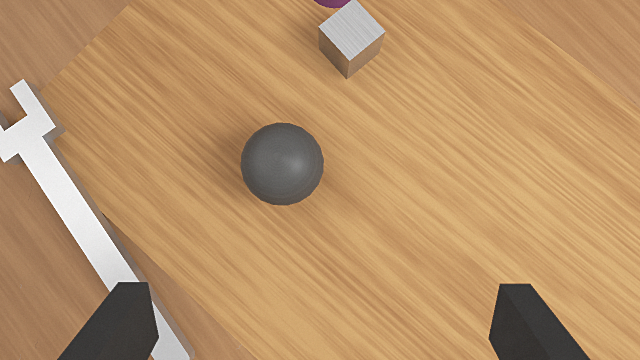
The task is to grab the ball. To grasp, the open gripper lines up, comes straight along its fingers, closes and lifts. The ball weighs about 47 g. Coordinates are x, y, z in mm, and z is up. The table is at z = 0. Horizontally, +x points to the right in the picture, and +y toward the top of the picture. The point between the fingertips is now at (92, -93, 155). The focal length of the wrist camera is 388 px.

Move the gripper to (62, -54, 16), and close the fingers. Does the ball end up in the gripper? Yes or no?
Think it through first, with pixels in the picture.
Open fingertips: (204, 206) and (351, 206)
Their height above the table: 16 mm
Way in: clear.
The fingers overlap it by 15 mm from their tips.
They only catch its edge, so the first finger pushes it aside.
Answer: No
